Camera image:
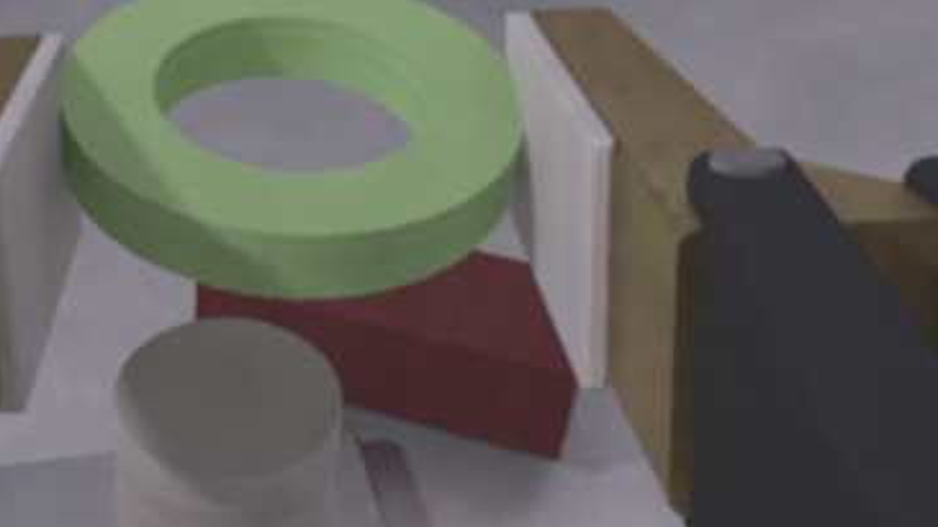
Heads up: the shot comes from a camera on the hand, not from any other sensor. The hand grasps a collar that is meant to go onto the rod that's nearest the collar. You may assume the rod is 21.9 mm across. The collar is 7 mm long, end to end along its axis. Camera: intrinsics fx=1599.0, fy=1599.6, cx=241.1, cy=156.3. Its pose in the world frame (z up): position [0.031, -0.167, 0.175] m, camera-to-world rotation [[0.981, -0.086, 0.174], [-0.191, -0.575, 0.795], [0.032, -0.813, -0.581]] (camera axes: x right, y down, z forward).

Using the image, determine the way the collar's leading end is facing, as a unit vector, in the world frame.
[-0.01, 0.01, -1.00]

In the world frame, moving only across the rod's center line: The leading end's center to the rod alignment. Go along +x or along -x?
-x

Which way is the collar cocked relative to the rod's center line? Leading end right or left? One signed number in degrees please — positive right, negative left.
-1

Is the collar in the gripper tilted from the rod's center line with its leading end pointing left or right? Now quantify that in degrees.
1° left

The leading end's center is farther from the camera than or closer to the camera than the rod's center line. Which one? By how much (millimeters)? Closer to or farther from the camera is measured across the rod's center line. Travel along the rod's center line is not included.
14.1 mm farther

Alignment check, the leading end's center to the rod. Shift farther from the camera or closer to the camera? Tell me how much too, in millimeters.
14.1 mm closer

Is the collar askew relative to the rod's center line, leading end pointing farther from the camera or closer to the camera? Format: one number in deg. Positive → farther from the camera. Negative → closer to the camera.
1

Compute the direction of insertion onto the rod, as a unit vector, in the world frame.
[0.00, 0.00, -1.00]

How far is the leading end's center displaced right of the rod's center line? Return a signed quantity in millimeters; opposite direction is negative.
4.6

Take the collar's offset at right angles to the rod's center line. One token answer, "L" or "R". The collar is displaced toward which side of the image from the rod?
R

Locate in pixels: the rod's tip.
(228, 393)

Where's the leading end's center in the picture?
(287, 151)

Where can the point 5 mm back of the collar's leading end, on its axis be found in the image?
(291, 108)

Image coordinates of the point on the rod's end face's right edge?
(341, 399)

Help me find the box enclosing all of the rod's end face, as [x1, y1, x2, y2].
[114, 318, 340, 477]

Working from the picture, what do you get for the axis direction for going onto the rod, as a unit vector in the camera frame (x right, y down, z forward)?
[-0.03, 0.81, 0.58]

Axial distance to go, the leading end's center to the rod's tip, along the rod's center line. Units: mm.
18.9 mm

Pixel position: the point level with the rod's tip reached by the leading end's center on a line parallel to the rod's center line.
(278, 300)

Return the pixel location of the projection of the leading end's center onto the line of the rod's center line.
(233, 239)
